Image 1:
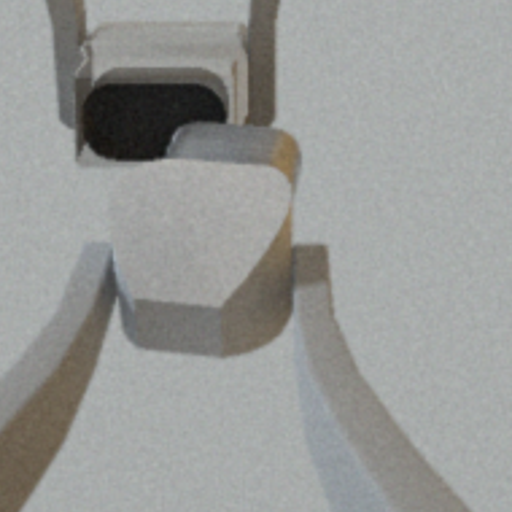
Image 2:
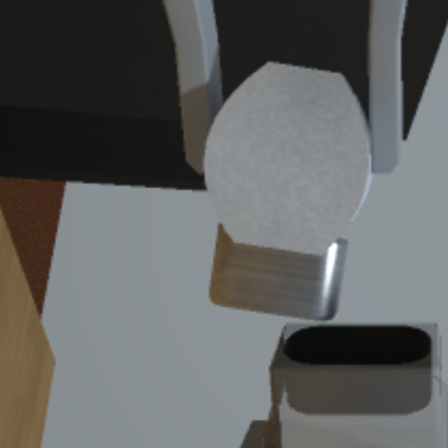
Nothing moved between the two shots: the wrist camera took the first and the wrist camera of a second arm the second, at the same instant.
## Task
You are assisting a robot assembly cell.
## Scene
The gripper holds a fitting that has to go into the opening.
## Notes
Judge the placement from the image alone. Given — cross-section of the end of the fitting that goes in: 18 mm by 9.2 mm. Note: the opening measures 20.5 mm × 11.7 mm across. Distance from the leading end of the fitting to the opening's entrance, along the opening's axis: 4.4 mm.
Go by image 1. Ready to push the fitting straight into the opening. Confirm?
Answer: Not yet. Tilt the fitting's back end 5.6° right and 16.2° to the near side, pivoting on its tip. Move the fitting 12.3 mm left. Then push it straight in.

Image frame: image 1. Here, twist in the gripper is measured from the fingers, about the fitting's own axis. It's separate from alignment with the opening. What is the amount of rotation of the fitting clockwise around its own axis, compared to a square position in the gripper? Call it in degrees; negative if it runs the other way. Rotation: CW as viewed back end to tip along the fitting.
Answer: -1.2

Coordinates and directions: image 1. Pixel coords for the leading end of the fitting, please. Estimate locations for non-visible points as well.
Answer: (237, 151)

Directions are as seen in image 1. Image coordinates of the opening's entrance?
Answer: (153, 122)

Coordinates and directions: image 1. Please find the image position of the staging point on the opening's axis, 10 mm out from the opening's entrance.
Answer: (145, 148)

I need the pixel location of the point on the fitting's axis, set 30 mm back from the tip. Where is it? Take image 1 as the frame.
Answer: (186, 305)

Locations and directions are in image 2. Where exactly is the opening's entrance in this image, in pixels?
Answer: (358, 344)

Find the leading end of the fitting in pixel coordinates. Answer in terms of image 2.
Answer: (273, 307)

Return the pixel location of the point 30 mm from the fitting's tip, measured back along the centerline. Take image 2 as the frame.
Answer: (304, 95)

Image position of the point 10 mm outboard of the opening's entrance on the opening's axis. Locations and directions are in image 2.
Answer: (356, 278)

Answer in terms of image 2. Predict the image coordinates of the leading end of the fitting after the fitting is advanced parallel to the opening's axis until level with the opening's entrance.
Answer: (275, 335)

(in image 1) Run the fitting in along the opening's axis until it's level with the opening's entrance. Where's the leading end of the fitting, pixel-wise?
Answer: (239, 139)

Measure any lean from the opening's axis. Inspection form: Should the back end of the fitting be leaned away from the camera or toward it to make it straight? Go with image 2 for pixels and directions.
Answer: The back end should be leaned 13.2° toward the camera.

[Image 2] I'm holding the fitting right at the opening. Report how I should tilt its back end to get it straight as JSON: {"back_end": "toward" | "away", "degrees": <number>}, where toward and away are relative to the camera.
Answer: {"back_end": "toward", "degrees": 13.2}

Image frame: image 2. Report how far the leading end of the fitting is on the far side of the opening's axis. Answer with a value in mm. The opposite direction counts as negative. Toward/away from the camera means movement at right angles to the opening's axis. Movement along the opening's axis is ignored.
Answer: +4.2

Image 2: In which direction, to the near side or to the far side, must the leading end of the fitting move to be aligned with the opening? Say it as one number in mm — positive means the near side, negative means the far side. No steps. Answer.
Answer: +4.2

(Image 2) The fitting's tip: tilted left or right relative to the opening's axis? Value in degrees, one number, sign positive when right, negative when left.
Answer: -11.1

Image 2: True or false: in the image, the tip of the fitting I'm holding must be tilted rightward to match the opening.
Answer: True
